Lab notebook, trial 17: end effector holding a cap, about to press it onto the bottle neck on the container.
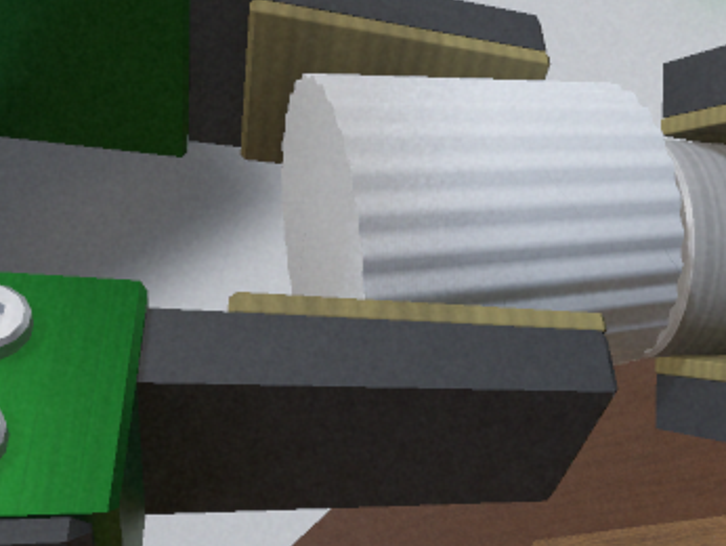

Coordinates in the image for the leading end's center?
[605, 225]

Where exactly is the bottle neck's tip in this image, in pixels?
[636, 248]

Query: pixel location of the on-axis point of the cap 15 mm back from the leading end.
[474, 234]

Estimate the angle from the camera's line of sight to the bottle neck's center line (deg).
63.9

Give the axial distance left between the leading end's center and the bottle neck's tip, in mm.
4

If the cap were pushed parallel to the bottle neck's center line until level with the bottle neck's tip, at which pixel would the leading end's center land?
[636, 227]

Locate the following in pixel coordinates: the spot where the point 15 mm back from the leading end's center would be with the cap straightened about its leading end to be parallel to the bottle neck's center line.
[469, 220]

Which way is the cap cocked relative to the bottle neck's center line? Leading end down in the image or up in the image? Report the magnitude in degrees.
5.2° up

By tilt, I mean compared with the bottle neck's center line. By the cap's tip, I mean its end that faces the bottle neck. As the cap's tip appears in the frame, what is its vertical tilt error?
Tip tilted up

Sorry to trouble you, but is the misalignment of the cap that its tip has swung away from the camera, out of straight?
Yes

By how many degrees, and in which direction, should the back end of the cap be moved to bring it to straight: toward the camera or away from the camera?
4.8°, away from the camera

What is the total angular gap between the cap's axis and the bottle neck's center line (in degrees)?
7.1
